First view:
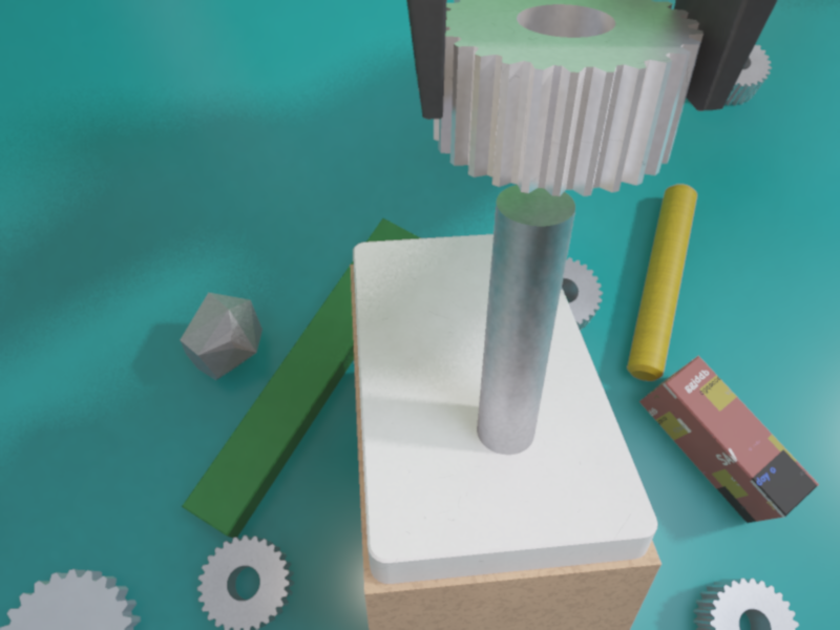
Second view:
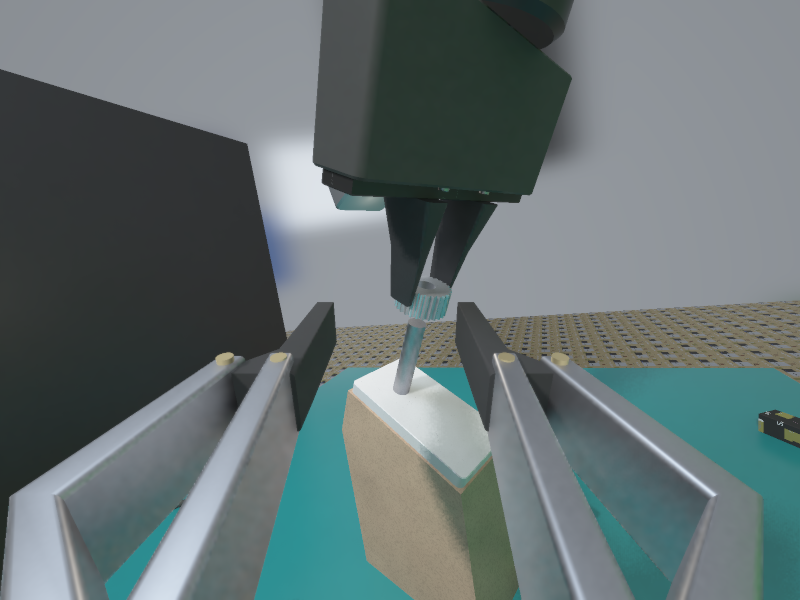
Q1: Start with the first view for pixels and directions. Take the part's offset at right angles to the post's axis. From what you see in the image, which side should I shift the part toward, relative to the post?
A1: The left
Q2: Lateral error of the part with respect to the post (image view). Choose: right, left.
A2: Right
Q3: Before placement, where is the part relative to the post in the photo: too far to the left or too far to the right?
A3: It's too far to the right.
